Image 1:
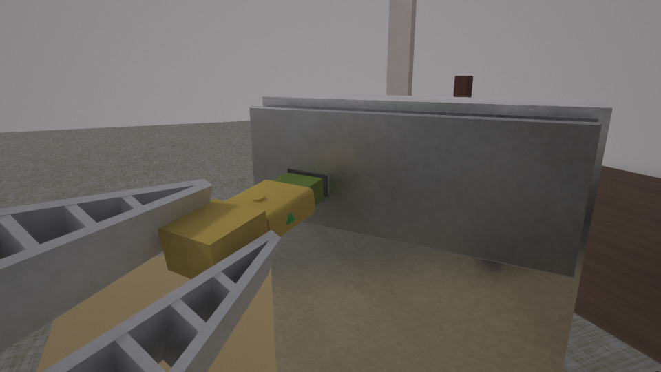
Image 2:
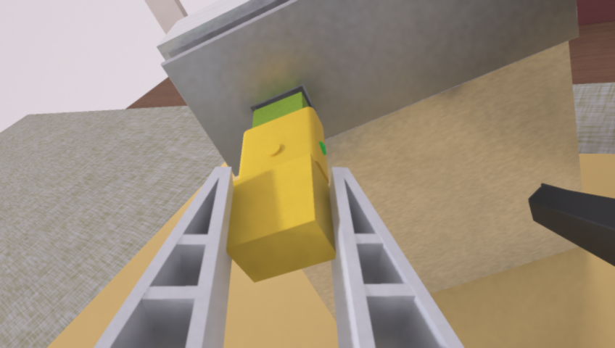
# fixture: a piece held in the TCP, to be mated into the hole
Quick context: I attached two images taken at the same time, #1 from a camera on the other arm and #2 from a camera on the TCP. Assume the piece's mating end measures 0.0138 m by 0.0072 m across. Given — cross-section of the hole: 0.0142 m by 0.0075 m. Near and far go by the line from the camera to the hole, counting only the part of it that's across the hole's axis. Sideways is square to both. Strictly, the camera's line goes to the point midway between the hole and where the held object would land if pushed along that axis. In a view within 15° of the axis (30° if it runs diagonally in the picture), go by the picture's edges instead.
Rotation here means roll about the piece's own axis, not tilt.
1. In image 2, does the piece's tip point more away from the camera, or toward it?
Away

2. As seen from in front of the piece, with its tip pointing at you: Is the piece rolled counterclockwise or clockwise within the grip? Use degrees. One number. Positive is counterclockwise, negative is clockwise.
-26.1
